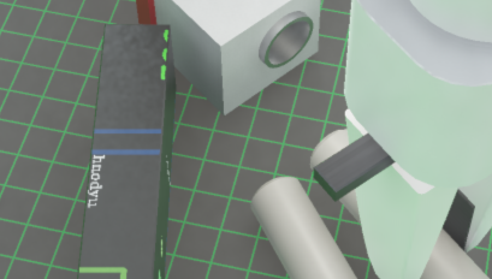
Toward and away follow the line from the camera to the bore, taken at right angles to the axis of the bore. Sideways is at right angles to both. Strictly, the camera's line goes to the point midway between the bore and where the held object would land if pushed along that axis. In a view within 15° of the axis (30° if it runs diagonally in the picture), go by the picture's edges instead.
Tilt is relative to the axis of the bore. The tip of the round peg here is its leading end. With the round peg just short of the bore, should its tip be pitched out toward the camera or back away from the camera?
Out toward the camera
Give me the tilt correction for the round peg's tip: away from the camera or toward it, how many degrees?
Toward the camera, 2°
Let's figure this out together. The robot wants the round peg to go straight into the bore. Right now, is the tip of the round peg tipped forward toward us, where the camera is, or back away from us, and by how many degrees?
Back away from us, 2 degrees.
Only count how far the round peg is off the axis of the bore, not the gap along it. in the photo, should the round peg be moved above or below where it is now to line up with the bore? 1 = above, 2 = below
1
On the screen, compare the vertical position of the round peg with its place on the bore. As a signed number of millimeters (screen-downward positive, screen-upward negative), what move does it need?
-18.6 mm
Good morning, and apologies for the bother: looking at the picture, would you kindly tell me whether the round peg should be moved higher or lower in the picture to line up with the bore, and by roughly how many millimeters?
Higher, by 18.6 mm
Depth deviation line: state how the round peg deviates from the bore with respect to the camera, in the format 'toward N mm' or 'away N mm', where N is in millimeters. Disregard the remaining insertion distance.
toward 6.1 mm
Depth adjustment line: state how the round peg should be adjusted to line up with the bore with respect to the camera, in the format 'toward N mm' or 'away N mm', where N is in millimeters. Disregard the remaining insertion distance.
away 6.1 mm
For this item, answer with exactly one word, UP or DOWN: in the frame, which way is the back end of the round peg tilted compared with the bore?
DOWN
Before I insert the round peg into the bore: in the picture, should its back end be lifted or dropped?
Lifted
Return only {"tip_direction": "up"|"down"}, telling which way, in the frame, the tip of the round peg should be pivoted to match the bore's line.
{"tip_direction": "down"}
